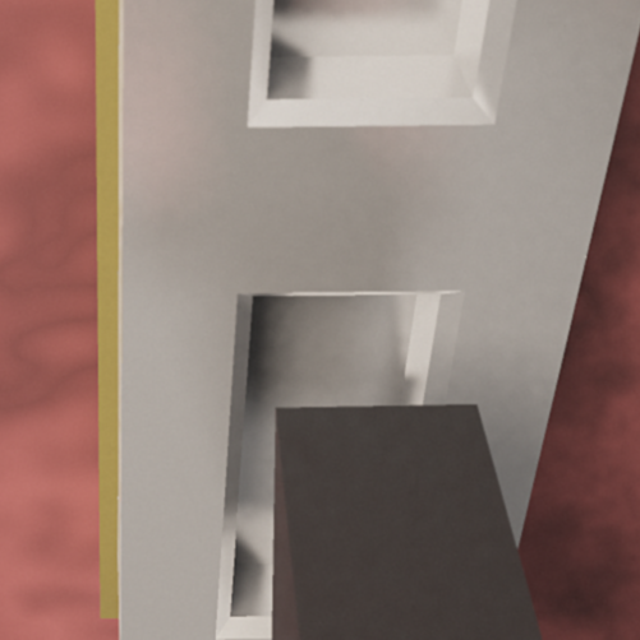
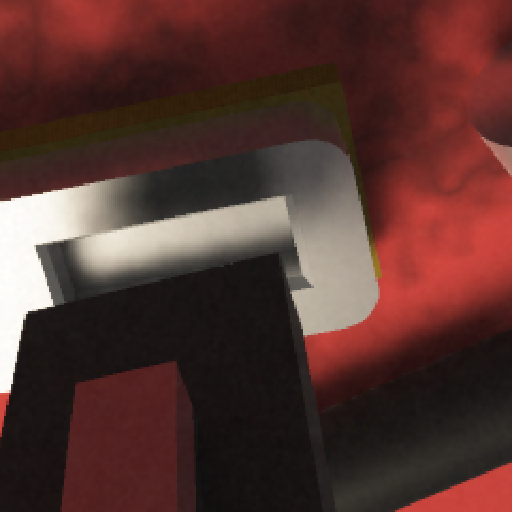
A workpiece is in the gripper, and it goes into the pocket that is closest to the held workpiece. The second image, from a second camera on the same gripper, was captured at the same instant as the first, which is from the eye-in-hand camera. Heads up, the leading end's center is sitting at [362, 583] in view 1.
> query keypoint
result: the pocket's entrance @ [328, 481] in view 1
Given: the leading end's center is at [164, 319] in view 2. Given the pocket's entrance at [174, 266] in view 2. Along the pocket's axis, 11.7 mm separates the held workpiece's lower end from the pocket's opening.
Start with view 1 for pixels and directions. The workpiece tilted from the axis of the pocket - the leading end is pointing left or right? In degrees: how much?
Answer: right, 2 degrees
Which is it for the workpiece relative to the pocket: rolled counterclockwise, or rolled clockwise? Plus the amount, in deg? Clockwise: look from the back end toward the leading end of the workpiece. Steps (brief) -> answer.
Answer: Across its leading end, its midline runs from [272, 584] to [454, 582]
Matched to the pocket, that would run from [272, 581] to [453, 585]
So it's rolled about 3° counterclockwise
So: counterclockwise, 3 degrees
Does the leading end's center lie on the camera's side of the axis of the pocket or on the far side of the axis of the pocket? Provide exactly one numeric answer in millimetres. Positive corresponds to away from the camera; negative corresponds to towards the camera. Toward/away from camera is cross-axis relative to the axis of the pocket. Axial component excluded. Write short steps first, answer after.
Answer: View 1: leading end at [362, 583], pocket at [328, 481]
View 2: leading end at [164, 319], pocket at [174, 266]
Let g be the gap along the axis, d the offset away from view 1's camera, and s the offset to the right in view 1
s ≈ 1.1 mm
In view 1 it looks 7.8 mm out along the axis: 0.74 g + 0.68 d = 7.8
In view 2 it looks 7.0 mm out along the axis: 0.63 g - 0.35 d - 0.7 s = 7.0
Solving: g = 11.7 mm, d = -1.2 mm
So: -1.2
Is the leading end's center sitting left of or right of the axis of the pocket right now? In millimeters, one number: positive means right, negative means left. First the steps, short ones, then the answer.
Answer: Leading end at [362, 583], pocket at [328, 481]
Gap along the axis ≈ 11.7 mm
Pushed straight in, it lands at [339, 469]
Its miss has a component of 12.9 px right
Scale that way ≈ 12.08 px/mm
Offset = 12.9 / 12.08 = 1.1 mm
So: +1.1
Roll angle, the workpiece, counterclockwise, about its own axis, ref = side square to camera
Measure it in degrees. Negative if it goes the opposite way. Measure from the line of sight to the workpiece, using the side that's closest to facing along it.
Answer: -8
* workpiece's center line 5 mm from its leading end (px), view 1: [371, 638]
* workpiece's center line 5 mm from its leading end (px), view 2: [164, 347]
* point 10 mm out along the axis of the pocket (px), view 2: [174, 313]
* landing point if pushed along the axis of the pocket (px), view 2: [165, 263]
